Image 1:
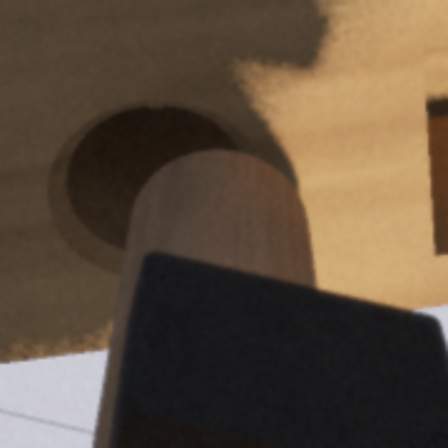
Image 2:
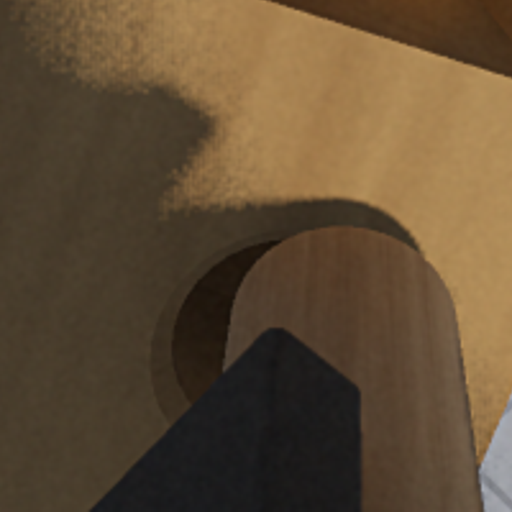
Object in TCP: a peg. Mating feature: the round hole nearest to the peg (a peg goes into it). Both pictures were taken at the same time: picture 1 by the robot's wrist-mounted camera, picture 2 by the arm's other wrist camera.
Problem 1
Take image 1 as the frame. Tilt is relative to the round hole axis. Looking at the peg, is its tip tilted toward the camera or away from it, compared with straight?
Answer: away
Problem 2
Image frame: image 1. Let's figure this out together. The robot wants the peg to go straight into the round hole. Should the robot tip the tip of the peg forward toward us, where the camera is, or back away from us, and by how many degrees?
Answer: Forward toward us, 8 degrees.
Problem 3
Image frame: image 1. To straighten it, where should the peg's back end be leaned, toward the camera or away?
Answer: It should be leaned away from the camera.
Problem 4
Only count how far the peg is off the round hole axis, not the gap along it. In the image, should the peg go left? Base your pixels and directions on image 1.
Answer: Yes
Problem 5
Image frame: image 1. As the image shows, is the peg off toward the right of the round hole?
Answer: Yes
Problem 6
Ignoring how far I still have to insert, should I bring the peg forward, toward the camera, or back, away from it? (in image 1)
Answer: I should bring it forward.
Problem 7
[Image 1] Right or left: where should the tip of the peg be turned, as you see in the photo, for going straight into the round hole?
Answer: left
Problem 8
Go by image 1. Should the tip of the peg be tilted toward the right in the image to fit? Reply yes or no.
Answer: no
